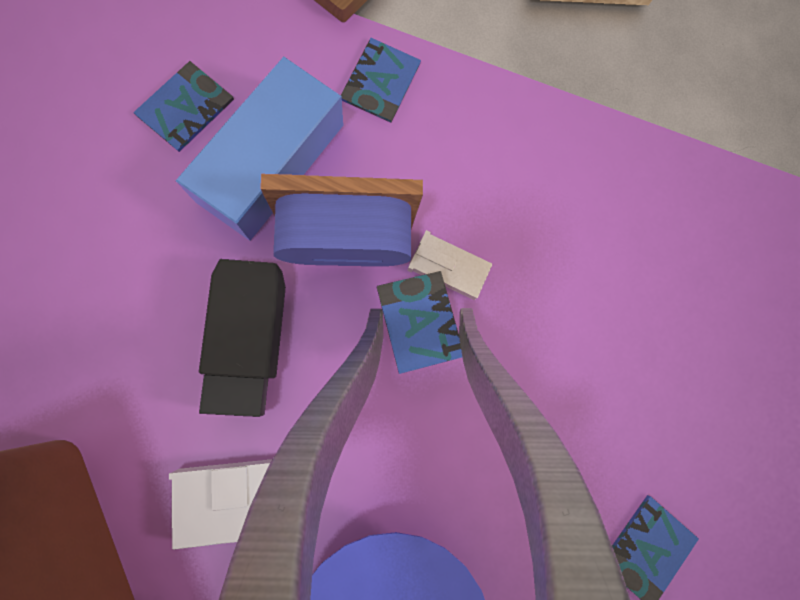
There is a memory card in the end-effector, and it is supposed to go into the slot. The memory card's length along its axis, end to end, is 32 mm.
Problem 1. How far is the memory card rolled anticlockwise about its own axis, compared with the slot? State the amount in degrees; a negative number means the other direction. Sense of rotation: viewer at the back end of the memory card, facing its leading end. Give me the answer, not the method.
-1.0
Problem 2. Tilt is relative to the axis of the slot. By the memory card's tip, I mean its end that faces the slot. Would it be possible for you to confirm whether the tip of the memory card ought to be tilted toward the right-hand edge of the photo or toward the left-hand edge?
It ought to be tilted toward the right-hand edge.
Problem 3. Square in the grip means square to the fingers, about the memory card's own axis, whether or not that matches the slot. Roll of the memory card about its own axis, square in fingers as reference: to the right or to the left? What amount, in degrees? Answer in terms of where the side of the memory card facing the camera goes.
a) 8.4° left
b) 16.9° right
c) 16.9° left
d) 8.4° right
d
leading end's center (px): (408, 278)
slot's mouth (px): (347, 260)
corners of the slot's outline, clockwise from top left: (311, 258), (382, 260), (382, 262), (312, 260)
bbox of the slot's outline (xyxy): [311, 258, 382, 262]
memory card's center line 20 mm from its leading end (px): (423, 332)
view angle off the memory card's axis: 78.4°
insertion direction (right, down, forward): [0.00, -0.99, 0.17]
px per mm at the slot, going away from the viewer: 0.7
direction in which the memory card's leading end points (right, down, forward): [-0.25, -0.95, 0.16]
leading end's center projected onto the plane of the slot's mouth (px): (408, 262)
